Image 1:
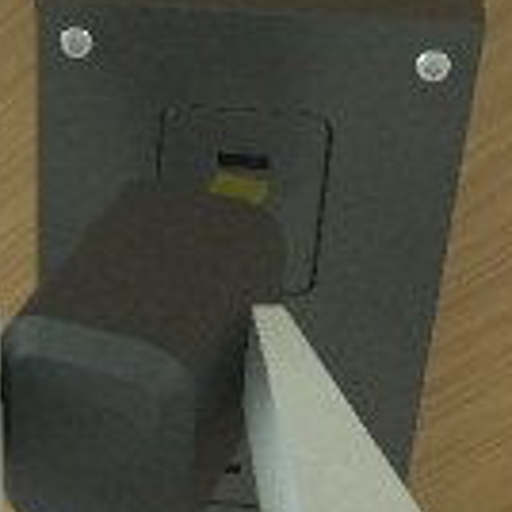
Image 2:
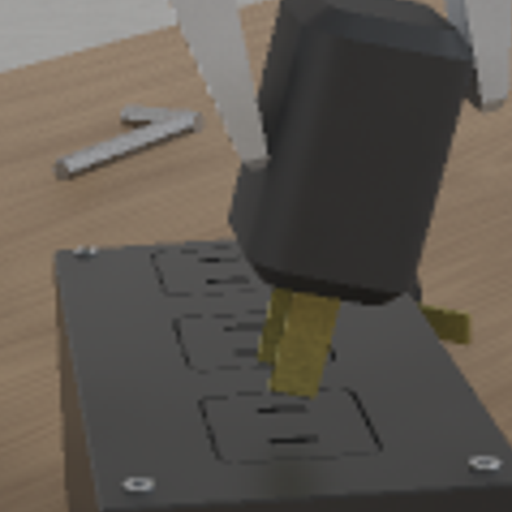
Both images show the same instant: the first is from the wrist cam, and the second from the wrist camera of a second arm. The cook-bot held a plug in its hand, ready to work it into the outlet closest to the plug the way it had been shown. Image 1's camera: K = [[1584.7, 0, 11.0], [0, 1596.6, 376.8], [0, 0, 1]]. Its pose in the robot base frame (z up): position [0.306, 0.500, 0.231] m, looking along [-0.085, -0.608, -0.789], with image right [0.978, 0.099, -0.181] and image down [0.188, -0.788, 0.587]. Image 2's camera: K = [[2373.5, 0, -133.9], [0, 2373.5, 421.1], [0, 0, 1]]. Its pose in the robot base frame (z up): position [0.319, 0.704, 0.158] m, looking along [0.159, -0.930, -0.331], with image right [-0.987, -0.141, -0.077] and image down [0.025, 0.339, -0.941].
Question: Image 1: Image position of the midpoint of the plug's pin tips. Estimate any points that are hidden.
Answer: (239,224)
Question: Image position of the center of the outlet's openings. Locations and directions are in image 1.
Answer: (239,203)
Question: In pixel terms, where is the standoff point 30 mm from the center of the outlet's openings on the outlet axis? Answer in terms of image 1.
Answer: (222,331)
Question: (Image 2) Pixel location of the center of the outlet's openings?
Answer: (287,424)
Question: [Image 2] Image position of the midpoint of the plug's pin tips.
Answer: (284,379)
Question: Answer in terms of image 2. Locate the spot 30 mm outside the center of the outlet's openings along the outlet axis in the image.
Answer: (283,212)
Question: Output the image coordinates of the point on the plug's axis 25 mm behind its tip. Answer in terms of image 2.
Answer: (329,203)
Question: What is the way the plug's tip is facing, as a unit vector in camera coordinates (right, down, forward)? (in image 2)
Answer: [-0.18, 0.93, 0.33]
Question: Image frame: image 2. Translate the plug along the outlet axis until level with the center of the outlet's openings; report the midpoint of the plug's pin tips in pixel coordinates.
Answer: (285,427)
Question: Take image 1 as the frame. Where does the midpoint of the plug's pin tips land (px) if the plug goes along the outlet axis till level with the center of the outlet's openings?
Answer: (243,197)
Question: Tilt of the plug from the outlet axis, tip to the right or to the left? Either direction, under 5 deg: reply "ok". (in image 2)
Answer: left
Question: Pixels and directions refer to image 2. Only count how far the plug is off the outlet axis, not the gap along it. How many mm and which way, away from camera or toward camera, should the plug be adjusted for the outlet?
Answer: 1.0 mm away from the camera.
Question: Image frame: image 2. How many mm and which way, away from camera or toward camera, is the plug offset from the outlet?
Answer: 1.0 mm toward the camera.
